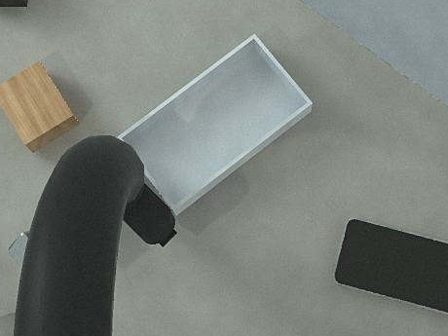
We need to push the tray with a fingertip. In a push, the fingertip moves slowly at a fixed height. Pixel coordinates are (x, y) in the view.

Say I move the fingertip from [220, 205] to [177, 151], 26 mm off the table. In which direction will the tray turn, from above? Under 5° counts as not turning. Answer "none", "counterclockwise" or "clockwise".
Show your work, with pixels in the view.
In the view, it goes mostly up.
The center of mass is at [215, 125].
The push's line passes left of the center of mass.
Pushing up, left of the center of mass, turns it clockwise.
Answer: clockwise
